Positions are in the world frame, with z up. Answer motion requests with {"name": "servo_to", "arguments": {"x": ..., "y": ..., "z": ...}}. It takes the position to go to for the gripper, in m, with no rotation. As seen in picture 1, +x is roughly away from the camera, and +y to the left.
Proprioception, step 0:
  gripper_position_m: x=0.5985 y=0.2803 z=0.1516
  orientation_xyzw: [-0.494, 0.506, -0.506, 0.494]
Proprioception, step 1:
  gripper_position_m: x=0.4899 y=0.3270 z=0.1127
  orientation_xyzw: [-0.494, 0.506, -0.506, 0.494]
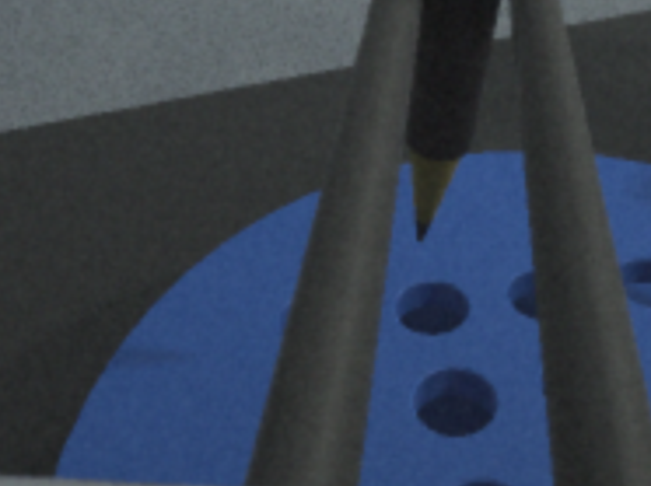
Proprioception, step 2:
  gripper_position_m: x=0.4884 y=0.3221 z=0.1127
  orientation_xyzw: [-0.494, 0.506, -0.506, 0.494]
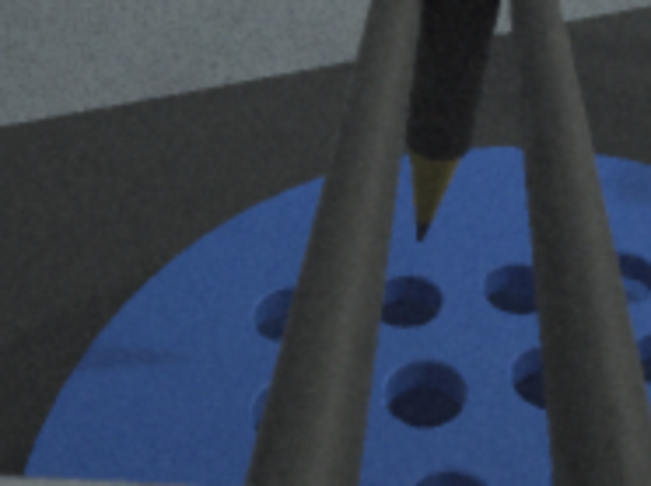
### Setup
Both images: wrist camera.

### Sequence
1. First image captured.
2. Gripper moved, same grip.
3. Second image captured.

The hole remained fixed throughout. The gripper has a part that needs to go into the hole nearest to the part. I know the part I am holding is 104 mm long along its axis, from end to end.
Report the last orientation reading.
[-0.494, 0.506, -0.506, 0.494]
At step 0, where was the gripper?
x=0.5985 y=0.2803 z=0.1516
